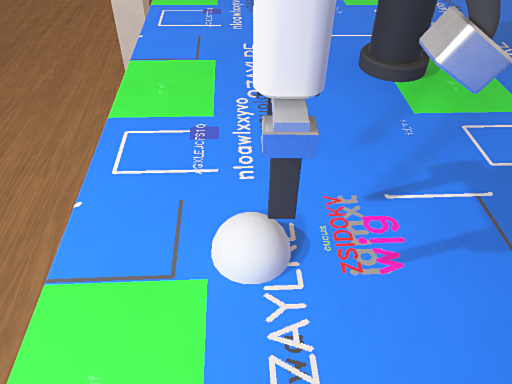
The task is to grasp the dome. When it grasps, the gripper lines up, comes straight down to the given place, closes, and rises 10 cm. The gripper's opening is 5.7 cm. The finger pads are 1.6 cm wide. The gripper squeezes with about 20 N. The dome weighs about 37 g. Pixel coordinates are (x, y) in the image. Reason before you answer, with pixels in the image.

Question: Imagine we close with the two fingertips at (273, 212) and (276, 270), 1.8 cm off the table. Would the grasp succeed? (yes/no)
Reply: Way in: clear.
The fingers overlap it by 1.1 cm from their tips.
They meet a corner or a slope.
That's too steep for friction to hold.
Answer: no
